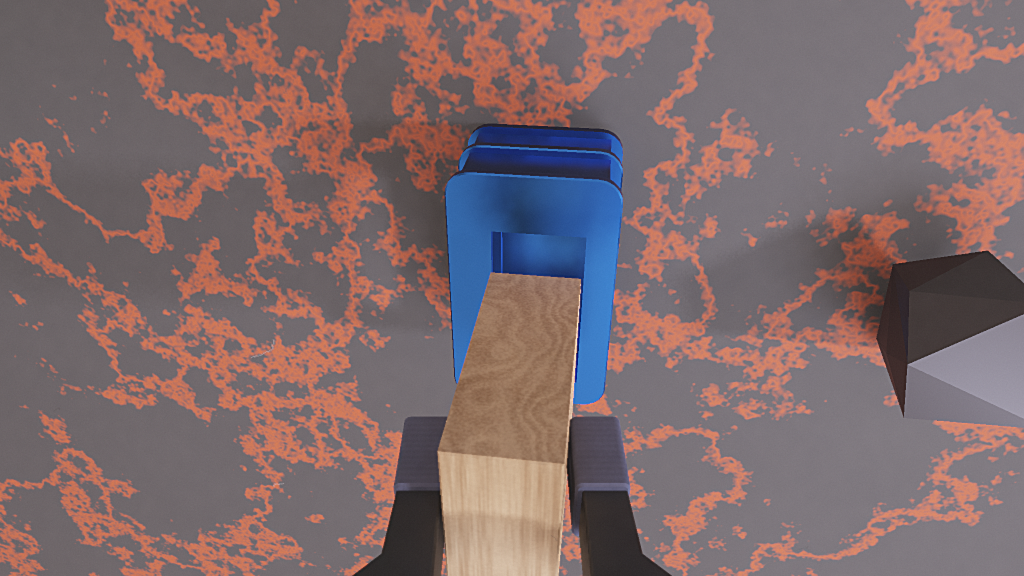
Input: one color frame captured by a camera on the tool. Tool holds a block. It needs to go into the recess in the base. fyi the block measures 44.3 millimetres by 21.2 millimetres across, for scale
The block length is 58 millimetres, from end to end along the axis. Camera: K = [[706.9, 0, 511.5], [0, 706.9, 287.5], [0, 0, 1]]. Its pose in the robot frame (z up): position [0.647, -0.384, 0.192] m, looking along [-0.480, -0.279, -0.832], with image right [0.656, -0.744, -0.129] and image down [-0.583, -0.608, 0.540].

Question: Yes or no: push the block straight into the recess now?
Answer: Yes. It's lined up and straight, so guide it straight in.

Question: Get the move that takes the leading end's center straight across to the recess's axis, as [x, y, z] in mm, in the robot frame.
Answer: [-1.3, 0.4, 0.0]

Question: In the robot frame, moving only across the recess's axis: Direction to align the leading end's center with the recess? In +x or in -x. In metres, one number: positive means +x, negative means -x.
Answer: -0.0013

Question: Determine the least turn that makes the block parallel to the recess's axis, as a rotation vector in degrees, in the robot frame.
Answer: [0, 0, 0]

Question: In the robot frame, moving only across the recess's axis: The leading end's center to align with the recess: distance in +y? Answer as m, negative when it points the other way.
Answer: 0.0004

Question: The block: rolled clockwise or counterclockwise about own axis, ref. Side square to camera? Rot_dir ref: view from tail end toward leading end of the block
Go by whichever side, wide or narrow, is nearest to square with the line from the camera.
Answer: counterclockwise

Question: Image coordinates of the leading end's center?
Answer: [533, 350]

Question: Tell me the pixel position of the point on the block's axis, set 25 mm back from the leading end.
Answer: [522, 419]

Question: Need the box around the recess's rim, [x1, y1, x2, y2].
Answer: [490, 231, 586, 382]

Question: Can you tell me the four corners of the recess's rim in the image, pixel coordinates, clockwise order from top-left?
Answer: [490, 231], [586, 237], [576, 382], [492, 375]

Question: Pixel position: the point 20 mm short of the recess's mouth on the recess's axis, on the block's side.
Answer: [528, 357]

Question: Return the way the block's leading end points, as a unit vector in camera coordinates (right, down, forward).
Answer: [0.13, -0.54, 0.83]

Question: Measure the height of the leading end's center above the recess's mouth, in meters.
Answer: 0.0179 m

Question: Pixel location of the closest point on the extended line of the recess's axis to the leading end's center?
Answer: [529, 352]

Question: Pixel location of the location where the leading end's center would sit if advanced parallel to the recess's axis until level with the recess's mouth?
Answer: [540, 309]
